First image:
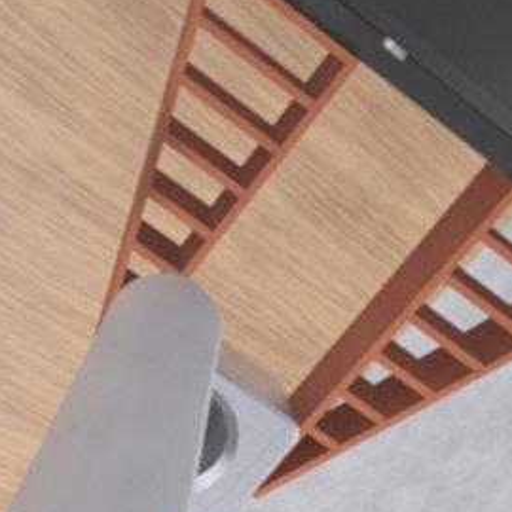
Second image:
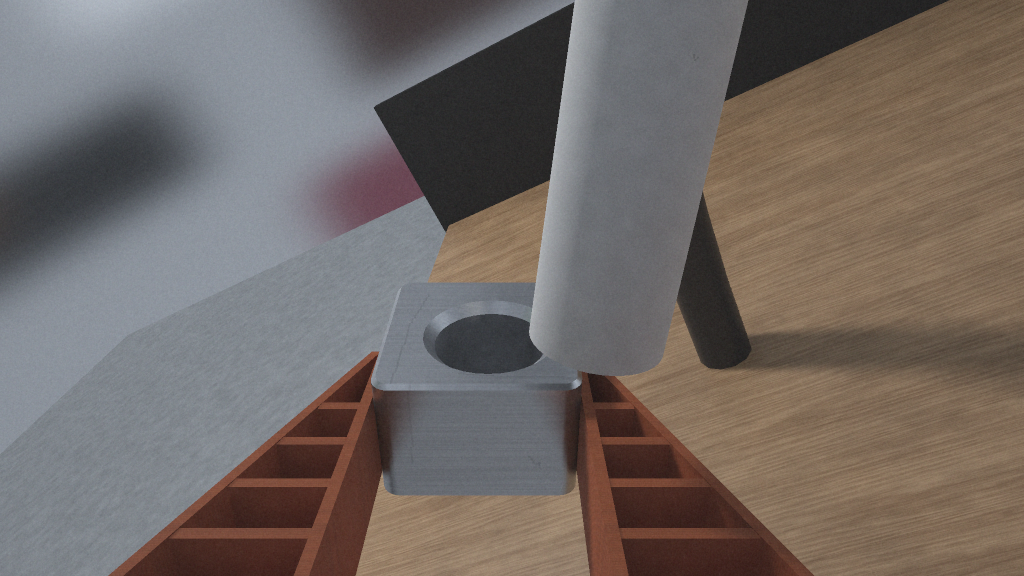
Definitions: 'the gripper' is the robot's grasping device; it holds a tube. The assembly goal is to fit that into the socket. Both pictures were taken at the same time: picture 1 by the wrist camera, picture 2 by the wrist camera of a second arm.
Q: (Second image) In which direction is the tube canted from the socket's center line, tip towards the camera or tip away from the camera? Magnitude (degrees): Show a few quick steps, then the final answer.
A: Tip at (595, 338)
30 mm back along its center line: (632, 146)
If it were straight, that would be at (609, 149)
The difference has a component of 5.2 px away from the camera
At about 2.36 px/mm, that's 5.2 / 2.36 = 2.2 mm
Its back end leans asin(2.2 / 30) = 4° that way, so its tip points towards the camera
So: 4° towards

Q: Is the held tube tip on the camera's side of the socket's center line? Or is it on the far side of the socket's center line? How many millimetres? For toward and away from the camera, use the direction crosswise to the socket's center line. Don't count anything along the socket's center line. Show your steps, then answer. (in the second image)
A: The second image: tip at (595, 338), socket at (490, 333)
The first image: tip at (163, 329), socket at (174, 437)
Let g be the gap along the axis, d the offset away from the second image's camera, and s the offset to the right in the second image
s ≈ 17.9 mm
In the second image it looks -1.1 mm out along the axis: 0.84 g + 0.54 d - 0.05 s = -1.1
In the first image it looks 0.4 mm across the axis (right is positive): -0.72 d - 0.7 s = 0.4
Solving: g = 11.3 mm, d = -18.0 mm
So: 18.0 mm to the camera's side

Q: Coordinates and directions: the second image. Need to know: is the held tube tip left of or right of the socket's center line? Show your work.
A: Tip at (595, 338), socket at (490, 333)
Gap along the axis ≈ 11.3 mm
Pushed straight in, it lands at (591, 397)
Its miss has a component of 102.3 px right
Scale that way ≈ 5.71 px/mm
Offset = 102.3 / 5.71 = 17.9 mm
So: Right

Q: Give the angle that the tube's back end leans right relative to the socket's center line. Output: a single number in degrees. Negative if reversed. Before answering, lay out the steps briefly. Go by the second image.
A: Tip at (595, 338)
30 mm back along its center line: (632, 146)
If it were straight, that would be at (609, 149)
The difference has a component of 24.0 px right
At about 7.49 px/mm, that's 24.0 / 7.49 = 3.2 mm
Its back end leans asin(3.2 / 30) = 6° that way, so its tip points left
So: +6
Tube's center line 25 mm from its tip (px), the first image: (149, 373)
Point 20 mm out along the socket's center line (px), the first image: (179, 478)
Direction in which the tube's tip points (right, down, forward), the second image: [-0.11, 0.90, 0.42]
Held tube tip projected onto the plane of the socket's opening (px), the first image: (161, 312)

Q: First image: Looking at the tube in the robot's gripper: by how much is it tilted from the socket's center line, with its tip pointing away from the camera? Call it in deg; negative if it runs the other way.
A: +1

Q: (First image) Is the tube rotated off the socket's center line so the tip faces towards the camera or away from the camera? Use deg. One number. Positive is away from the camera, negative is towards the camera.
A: +1

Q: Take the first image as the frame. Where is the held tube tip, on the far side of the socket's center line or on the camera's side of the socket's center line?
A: Camera's side

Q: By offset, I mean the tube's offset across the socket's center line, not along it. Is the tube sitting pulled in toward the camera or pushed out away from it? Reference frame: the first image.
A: Pulled in toward the camera, 25.4 mm.
